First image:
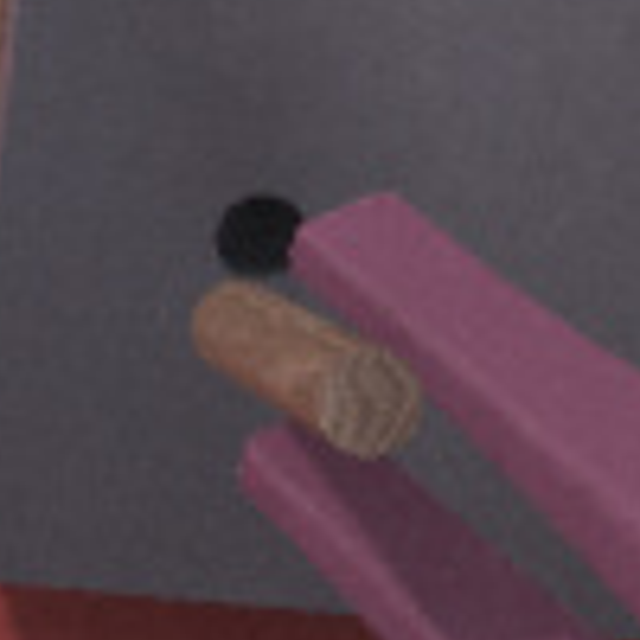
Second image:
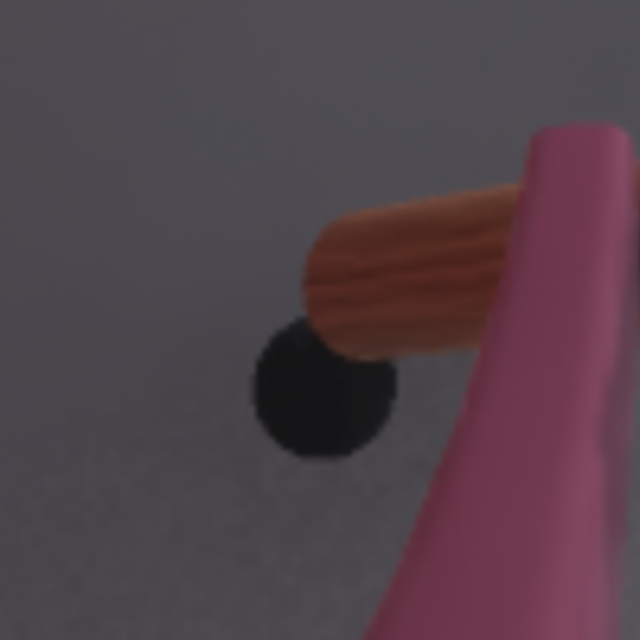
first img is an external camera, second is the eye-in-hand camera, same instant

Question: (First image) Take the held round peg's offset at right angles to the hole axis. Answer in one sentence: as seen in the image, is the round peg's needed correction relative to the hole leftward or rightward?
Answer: Its needed correction is rightward.
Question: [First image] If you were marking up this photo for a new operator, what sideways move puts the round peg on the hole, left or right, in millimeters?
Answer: Right, 4.0 mm
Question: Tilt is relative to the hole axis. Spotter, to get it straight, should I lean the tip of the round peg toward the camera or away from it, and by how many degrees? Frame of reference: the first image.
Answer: Toward the camera, 18°
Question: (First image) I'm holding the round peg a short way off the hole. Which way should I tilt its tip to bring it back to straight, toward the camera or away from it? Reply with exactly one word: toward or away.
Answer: toward
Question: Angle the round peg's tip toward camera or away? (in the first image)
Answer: toward
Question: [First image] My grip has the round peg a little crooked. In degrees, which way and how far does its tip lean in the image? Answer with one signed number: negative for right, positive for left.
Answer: 9°
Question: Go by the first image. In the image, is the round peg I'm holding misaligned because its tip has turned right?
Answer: No
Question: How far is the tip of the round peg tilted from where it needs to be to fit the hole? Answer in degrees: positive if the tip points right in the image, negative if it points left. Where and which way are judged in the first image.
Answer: -9°
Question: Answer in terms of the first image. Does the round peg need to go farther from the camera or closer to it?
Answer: Farther from the camera, by 0.9 mm.
